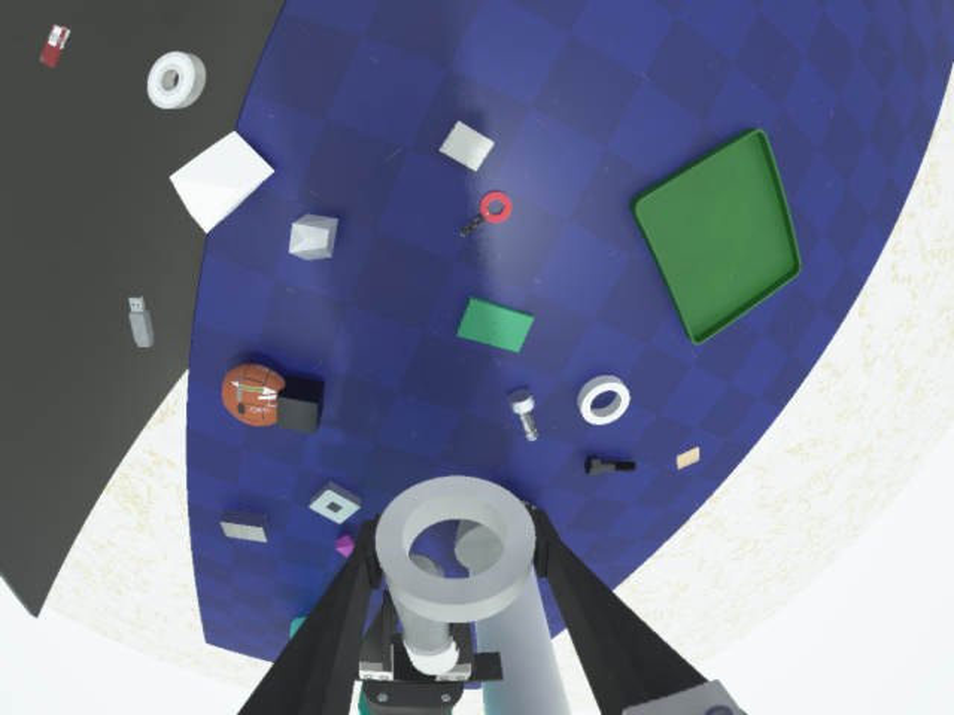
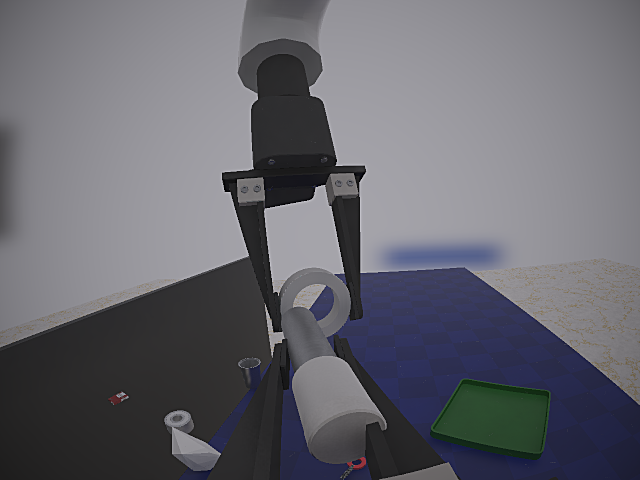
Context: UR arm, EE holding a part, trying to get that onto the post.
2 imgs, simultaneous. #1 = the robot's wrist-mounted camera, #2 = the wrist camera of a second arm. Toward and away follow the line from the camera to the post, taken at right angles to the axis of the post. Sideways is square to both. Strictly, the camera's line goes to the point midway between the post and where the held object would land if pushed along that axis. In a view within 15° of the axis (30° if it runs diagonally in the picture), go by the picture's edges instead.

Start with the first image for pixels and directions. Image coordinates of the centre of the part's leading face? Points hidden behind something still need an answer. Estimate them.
[456, 556]
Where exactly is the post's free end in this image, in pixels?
[414, 573]
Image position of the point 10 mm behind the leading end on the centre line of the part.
[455, 537]
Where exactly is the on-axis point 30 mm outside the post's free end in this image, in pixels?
[402, 521]
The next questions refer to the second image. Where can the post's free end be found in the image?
[297, 320]
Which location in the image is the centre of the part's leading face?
[316, 307]
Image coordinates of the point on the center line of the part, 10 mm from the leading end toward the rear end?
[312, 302]
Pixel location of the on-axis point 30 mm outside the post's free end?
[290, 302]
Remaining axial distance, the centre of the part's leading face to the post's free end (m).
0.012 m
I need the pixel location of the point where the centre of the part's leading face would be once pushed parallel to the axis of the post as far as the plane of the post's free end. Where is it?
[321, 315]
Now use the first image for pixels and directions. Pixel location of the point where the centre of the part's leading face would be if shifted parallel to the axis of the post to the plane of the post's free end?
[457, 575]
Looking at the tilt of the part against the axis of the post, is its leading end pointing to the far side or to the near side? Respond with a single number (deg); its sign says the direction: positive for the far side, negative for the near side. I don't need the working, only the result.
-2.4
